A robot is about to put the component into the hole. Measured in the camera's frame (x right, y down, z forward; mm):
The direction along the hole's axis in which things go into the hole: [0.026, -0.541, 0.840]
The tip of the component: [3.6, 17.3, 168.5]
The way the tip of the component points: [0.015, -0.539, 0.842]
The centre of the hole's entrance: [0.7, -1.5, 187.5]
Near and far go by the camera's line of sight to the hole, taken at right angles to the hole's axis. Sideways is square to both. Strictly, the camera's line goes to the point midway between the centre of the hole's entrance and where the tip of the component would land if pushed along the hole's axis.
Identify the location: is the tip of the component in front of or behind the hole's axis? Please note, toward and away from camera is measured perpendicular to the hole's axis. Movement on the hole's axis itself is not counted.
behind
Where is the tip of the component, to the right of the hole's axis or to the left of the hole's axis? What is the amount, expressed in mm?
3.7 mm right
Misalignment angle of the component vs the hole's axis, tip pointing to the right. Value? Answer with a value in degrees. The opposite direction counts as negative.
-1
